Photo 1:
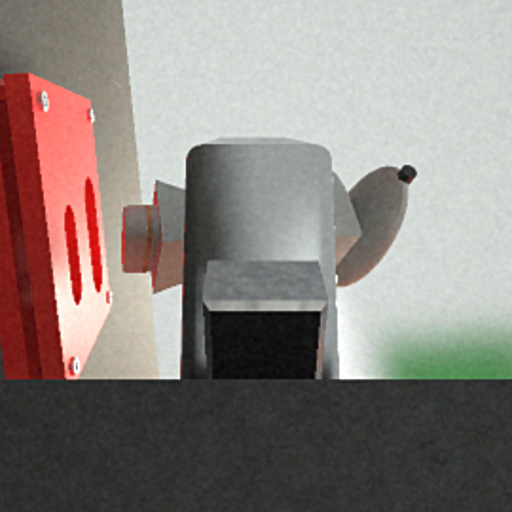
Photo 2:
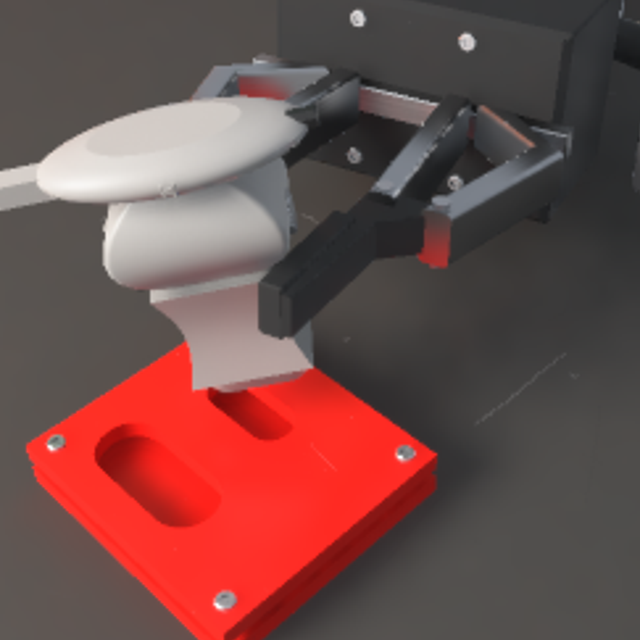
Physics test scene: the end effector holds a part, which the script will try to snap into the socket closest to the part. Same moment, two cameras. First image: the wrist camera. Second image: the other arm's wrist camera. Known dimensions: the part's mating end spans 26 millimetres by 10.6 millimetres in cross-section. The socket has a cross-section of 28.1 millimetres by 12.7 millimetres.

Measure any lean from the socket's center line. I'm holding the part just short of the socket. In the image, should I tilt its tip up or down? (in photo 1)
Down
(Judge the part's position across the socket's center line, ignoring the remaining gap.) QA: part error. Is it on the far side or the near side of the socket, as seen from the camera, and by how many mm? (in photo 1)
Near side, 2.6 mm
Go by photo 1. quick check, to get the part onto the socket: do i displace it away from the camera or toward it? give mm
away from the camera, 2.6 mm
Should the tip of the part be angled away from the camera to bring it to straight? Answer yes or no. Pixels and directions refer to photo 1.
yes
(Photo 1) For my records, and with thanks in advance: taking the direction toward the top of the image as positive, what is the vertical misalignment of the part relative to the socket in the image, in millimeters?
+2.9 mm
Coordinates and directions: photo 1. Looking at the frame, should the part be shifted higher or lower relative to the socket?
Lower
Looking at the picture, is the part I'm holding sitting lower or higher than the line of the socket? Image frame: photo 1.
higher
